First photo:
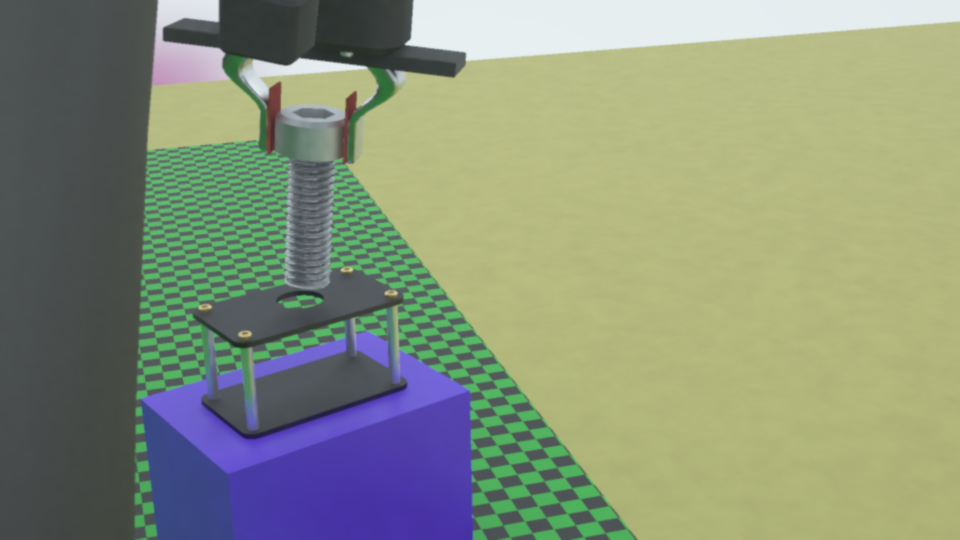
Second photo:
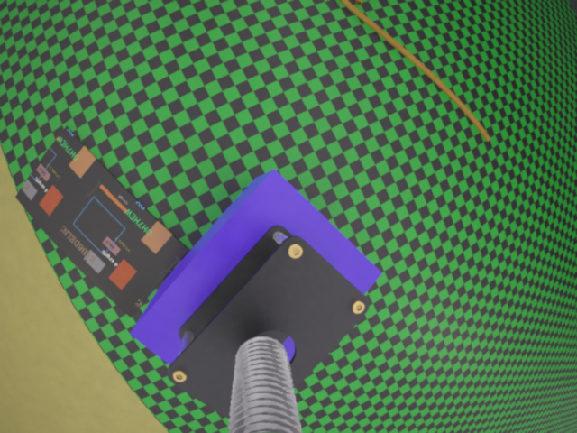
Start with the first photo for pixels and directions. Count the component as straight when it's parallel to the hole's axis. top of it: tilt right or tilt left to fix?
left
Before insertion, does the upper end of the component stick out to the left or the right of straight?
right
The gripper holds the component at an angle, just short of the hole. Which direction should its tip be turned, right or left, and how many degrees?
Right, 6 degrees
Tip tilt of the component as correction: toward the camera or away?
As correction, the tip should be tilted 2° toward the camera.
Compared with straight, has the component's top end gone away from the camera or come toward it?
Toward
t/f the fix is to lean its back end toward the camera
false
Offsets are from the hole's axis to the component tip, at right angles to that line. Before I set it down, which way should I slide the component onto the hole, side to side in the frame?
Left
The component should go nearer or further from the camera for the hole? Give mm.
Further, 5 mm.
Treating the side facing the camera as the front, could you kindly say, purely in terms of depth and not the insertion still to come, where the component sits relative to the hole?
In front of it
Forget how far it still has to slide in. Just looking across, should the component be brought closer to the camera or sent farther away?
farther away
